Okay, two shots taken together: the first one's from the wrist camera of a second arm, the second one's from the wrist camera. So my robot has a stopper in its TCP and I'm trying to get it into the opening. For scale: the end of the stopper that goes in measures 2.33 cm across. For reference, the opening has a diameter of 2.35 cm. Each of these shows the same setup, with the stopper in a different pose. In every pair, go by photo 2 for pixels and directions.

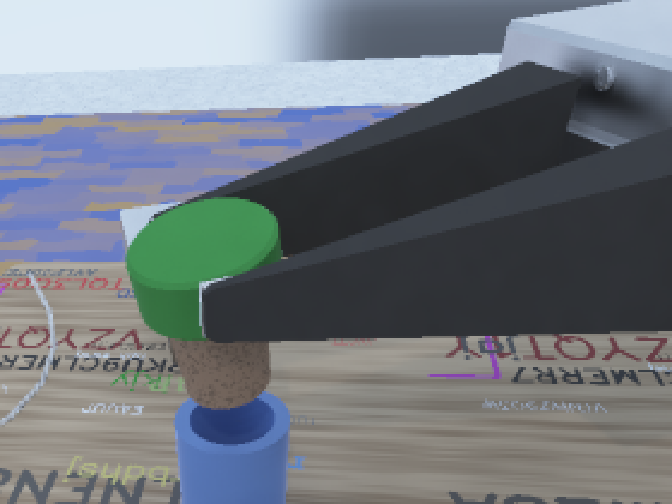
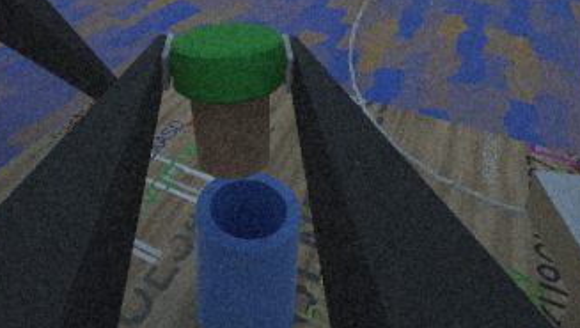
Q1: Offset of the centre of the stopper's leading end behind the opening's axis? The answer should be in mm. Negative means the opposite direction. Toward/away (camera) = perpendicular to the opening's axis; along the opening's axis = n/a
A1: 2.3
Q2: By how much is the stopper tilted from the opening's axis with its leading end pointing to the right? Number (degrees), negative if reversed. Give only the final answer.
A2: 5
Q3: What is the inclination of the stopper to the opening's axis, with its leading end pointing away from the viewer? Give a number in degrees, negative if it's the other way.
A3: -10
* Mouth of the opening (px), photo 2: [248, 207]

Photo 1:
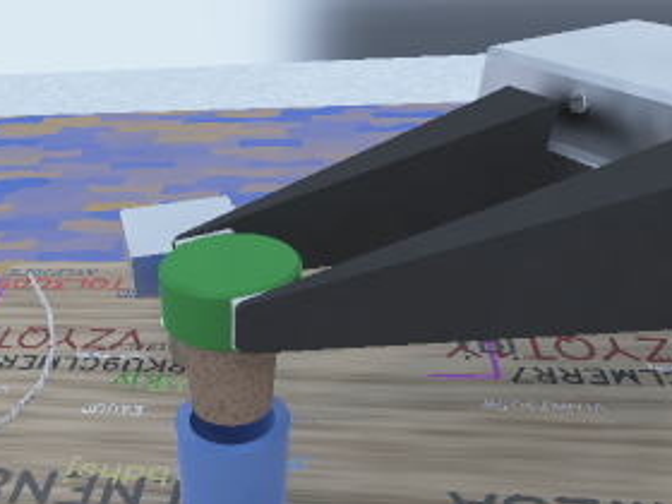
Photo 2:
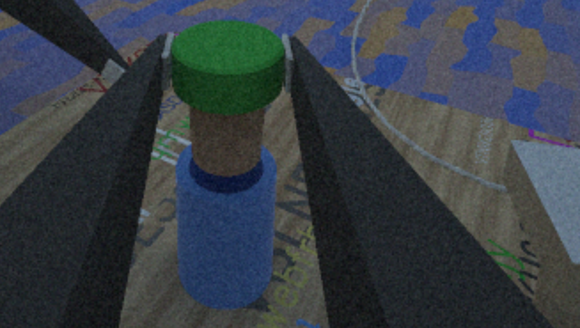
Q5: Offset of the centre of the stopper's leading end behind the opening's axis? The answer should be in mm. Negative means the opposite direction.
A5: 0.0
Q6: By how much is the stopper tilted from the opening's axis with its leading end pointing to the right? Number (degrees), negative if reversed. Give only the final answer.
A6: 0
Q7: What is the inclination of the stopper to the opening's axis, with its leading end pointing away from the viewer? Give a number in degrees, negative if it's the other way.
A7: 0
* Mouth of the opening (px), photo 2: [226, 165]

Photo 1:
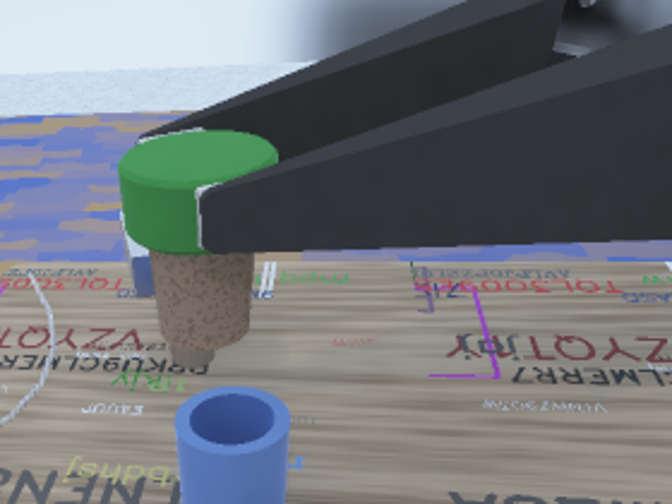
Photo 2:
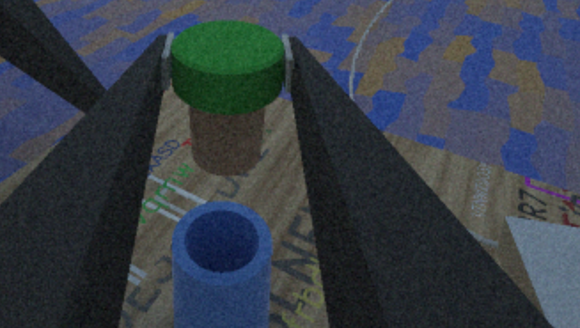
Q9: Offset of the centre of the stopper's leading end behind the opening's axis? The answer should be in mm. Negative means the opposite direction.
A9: 6.3
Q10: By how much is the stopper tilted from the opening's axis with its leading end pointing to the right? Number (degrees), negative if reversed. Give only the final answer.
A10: 0
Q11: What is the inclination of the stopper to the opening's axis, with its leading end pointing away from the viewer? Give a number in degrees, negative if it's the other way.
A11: 0
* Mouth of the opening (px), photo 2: [221, 239]
